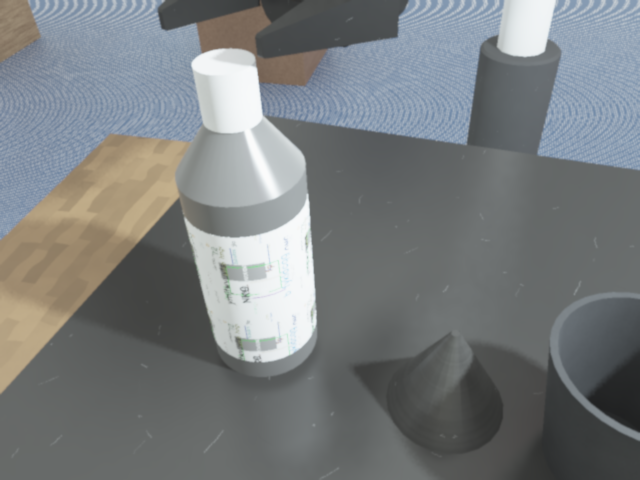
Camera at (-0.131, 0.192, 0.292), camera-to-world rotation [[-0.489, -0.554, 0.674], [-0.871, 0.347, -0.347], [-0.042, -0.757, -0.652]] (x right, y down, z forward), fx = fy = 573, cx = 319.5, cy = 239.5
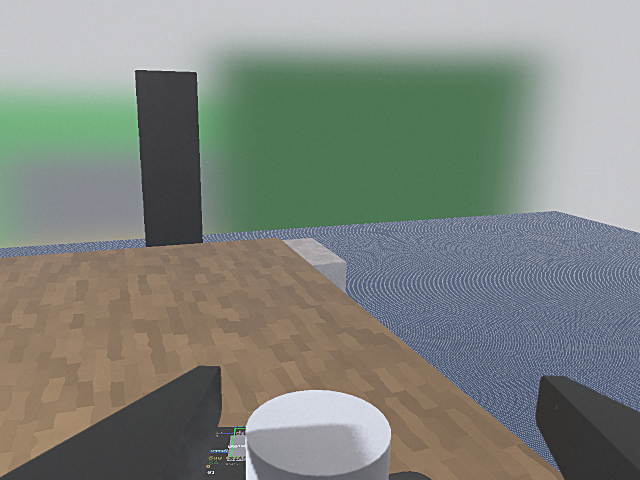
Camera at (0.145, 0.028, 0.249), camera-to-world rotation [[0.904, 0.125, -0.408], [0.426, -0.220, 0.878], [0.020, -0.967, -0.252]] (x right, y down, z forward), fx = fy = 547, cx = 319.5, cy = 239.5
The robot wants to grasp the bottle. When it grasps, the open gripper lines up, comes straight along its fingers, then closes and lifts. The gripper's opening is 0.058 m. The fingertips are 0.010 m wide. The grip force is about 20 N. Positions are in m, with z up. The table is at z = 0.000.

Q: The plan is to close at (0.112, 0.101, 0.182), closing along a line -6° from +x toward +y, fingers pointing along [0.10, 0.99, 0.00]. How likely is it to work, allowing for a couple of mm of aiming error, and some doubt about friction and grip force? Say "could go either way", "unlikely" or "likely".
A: unlikely

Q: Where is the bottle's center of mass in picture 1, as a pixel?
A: (253, 248)
